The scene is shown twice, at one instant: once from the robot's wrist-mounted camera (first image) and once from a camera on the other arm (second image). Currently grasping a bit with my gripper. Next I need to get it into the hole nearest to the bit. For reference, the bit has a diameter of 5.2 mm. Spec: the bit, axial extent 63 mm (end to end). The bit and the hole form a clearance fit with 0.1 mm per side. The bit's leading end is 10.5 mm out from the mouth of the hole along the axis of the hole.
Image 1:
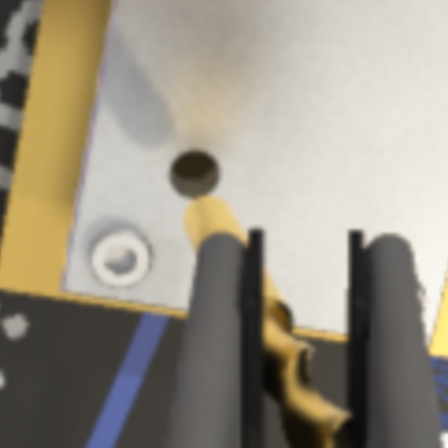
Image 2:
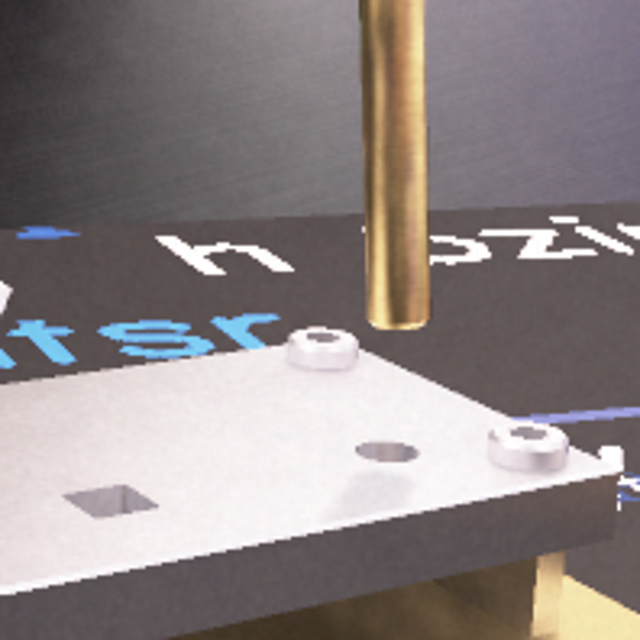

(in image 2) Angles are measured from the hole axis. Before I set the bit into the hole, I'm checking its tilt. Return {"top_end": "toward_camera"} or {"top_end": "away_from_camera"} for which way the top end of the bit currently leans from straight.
{"top_end": "away_from_camera"}
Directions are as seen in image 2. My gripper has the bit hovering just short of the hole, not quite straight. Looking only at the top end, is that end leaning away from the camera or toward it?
Away from the camera.
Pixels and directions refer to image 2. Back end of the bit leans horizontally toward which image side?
Left
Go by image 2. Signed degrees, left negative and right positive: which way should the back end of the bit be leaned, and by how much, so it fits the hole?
+5°
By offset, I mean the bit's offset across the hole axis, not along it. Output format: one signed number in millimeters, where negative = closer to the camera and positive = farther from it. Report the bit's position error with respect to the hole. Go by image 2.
1
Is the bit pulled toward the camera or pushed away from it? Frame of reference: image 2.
pushed
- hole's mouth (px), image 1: [194, 174]
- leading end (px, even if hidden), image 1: [207, 218]
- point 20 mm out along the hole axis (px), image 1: [205, 240]
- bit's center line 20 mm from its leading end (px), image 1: [246, 292]
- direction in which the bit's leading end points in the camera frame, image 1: [-0.23, -0.26, 0.94]
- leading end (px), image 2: [399, 324]
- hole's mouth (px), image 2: [387, 451]
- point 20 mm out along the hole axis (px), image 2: [404, 215]
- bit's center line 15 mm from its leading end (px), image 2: [395, 140]
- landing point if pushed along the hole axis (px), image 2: [390, 446]
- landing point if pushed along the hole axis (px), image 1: [201, 185]
